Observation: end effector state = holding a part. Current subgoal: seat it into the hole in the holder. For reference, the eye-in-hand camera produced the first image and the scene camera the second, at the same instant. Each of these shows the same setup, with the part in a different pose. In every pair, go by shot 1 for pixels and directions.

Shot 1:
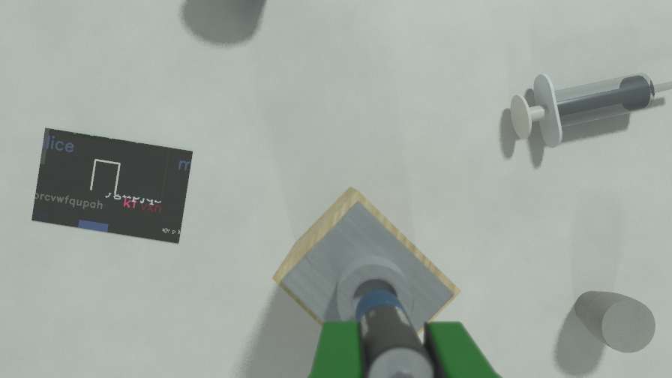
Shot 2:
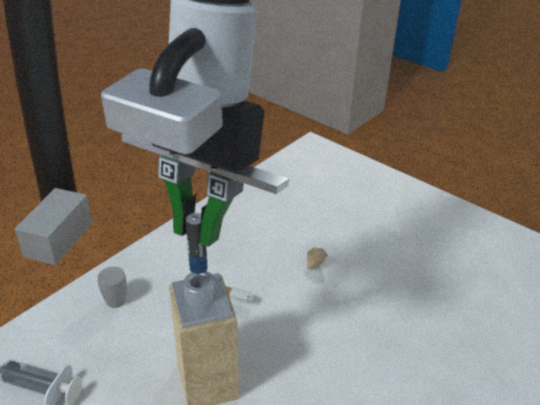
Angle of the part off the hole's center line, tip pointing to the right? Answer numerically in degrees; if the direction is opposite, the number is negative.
0

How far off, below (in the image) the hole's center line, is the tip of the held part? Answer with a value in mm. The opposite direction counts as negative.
0.0

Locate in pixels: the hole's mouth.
(375, 302)

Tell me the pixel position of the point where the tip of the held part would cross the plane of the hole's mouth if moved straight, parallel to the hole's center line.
(375, 302)

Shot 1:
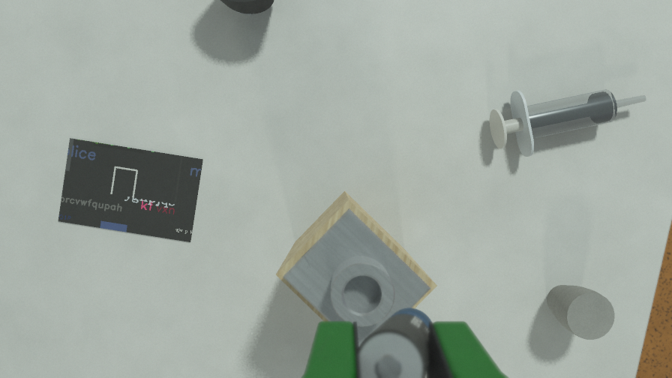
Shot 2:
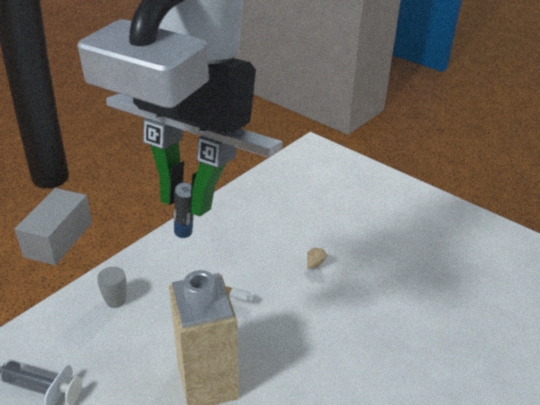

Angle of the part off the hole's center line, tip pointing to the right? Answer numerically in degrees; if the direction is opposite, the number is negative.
13

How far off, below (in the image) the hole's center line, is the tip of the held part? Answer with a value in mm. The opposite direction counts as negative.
-0.5

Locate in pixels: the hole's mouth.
(362, 295)

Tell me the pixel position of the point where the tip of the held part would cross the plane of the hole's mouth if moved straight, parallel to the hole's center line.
(392, 293)
